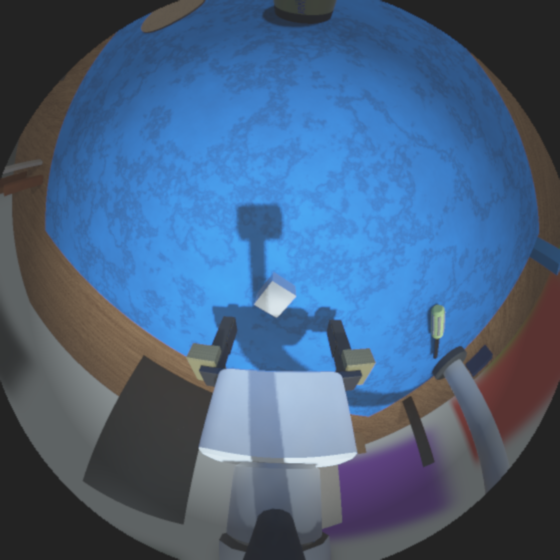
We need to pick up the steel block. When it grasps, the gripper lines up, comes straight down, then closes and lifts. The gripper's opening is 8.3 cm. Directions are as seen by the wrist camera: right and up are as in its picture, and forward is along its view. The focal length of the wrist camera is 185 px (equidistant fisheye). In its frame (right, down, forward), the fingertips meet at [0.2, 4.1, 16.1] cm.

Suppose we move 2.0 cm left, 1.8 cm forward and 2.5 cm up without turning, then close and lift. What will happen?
It's held firmly, and lifts cleanly.

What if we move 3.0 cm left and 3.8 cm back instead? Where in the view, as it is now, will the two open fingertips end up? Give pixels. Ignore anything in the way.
[187, 332] and [299, 341]

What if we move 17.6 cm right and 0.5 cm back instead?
[410, 318] and [454, 313]

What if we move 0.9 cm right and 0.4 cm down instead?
[246, 328] and [336, 329]
